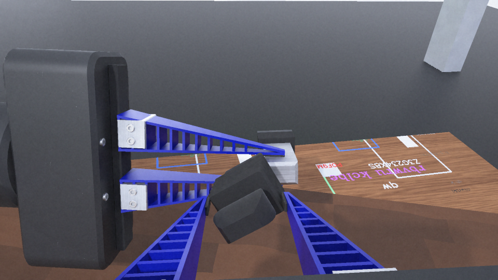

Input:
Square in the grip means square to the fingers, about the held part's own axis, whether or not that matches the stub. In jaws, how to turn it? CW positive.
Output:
+29°

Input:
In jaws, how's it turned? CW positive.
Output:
-29°

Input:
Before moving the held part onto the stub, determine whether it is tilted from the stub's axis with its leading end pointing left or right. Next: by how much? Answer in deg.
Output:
right, 3 deg

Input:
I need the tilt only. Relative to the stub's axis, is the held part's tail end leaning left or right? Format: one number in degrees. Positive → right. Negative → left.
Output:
-3

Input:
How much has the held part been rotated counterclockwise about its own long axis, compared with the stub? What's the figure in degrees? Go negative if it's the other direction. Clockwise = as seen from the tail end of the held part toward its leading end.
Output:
29

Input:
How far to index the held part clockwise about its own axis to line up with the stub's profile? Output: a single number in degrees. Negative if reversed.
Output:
29
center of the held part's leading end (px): (251, 176)
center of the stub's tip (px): (282, 174)
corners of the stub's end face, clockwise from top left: (268, 166), (294, 165), (295, 182), (269, 183)
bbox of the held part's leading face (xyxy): [224, 151, 278, 200]
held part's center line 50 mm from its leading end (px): (244, 213)
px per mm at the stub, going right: 1.6
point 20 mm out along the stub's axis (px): (284, 186)
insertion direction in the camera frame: [0.01, -0.23, 0.97]
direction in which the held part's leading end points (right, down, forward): [0.07, -0.25, 0.97]
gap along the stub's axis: 1.0 mm
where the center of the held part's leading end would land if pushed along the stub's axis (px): (251, 175)
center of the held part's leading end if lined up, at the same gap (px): (282, 174)
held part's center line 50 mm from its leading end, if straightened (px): (250, 211)
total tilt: 3 deg
